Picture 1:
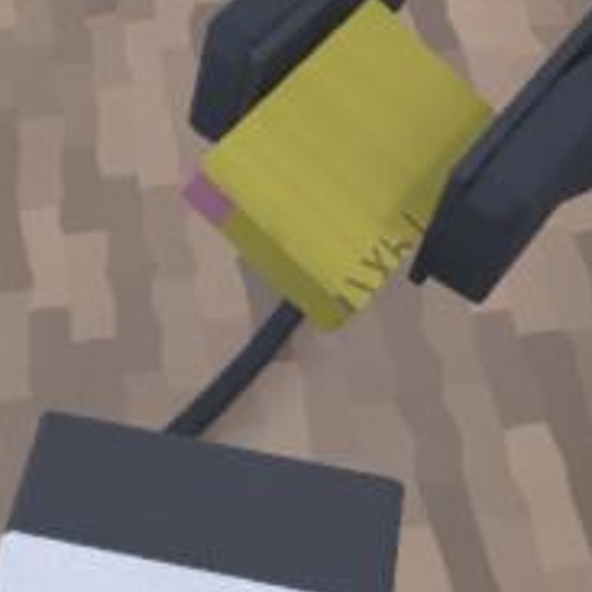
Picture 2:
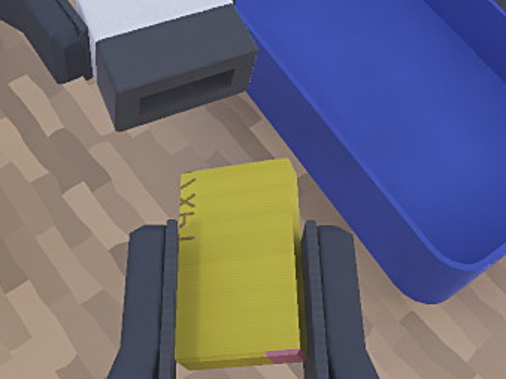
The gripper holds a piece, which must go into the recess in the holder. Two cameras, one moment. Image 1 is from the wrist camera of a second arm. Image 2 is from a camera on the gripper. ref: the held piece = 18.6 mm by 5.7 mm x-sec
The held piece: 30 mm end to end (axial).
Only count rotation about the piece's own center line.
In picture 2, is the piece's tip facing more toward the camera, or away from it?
away
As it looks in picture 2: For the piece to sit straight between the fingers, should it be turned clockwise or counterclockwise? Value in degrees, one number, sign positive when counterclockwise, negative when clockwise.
-18
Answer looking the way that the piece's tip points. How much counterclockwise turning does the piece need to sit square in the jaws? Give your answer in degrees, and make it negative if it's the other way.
-18
